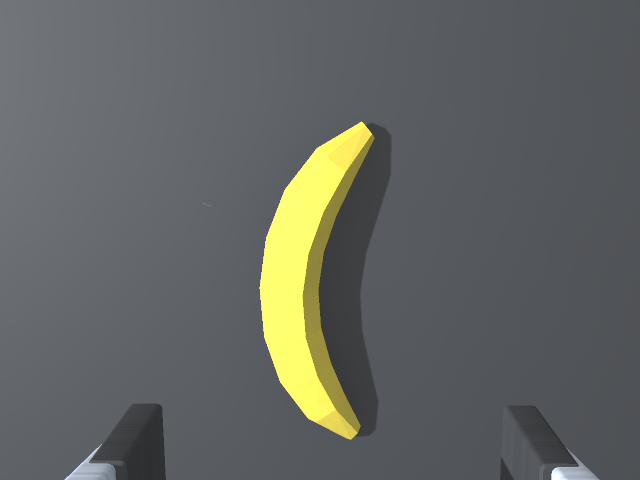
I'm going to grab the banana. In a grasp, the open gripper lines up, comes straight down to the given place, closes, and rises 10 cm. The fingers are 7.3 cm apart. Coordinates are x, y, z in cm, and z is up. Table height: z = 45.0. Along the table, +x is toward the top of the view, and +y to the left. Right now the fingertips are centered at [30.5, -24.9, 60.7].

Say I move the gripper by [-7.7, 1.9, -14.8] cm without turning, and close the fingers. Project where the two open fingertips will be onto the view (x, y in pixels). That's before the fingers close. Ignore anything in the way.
[215, 438] and [369, 439]

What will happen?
It slips out of the fingers as they lift.

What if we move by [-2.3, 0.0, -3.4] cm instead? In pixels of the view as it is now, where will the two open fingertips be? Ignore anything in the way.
[200, 462] and [464, 463]
